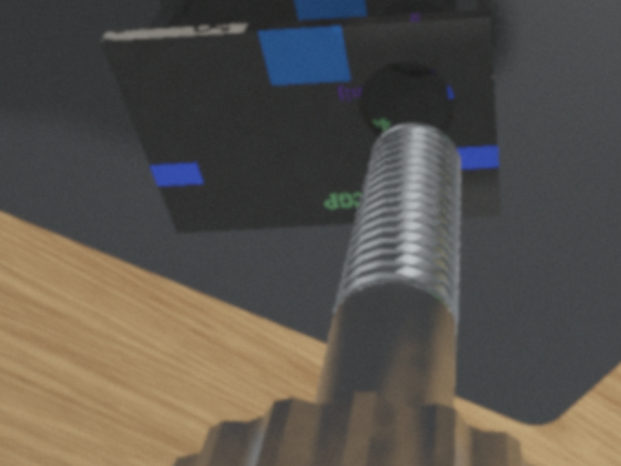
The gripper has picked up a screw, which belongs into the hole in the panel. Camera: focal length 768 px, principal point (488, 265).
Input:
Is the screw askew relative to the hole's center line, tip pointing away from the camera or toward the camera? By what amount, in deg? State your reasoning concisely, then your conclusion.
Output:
If it were straight, the screw would be seen about 33° from end-on
It's seen about 29° from end-on
Its rear end leans 33 - 29 = 4° toward the camera, so its tip points away from the camera
Final answer: 4° away
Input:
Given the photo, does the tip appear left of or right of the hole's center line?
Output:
right
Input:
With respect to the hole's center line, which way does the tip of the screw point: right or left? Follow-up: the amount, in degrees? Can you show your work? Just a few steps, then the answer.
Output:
Tip at (415, 162)
50 mm back along its center line: (396, 312)
If it were straight, that would be at (399, 328)
The difference has a component of 4.8 px left
At about 6.17 px/mm, that's 4.8 / 6.17 = 0.8 mm
Its rear end leans asin(0.8 / 50) = 1° that way, so its tip points right
Final answer: 1° right
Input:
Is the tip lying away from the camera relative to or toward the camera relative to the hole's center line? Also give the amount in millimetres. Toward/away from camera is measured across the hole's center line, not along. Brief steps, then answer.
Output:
Tip at (415, 162), hole at (407, 106)
Gap along the axis ≈ 13.6 mm
Pushed straight in, it lands at (418, 130)
Its miss has a component of 22.3 px away from the camera
Scale that way ≈ 3.92 px/mm
Offset = 22.3 / 3.92 = 5.7 mm
Final answer: 5.7 mm away
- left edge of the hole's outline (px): (359, 99)
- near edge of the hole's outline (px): (411, 62)
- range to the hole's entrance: 17.5 cm
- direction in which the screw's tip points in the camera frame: [-0.02, -0.59, 0.81]
